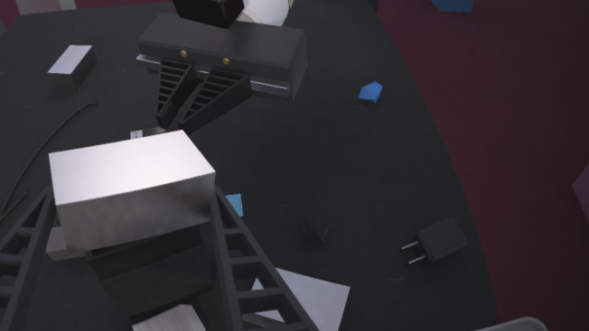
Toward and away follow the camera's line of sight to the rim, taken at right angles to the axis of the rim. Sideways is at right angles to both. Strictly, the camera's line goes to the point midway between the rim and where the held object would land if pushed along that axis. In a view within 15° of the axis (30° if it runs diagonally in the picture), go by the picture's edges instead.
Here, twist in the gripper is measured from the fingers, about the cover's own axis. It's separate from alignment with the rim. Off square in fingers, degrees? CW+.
-18°
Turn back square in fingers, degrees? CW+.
+18°
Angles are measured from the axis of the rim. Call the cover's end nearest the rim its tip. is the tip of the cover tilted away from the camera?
no
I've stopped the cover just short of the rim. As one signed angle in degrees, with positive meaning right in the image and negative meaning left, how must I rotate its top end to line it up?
-13°
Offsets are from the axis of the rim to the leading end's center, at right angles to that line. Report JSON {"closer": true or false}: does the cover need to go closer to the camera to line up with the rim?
{"closer": false}
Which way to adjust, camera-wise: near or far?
Far.
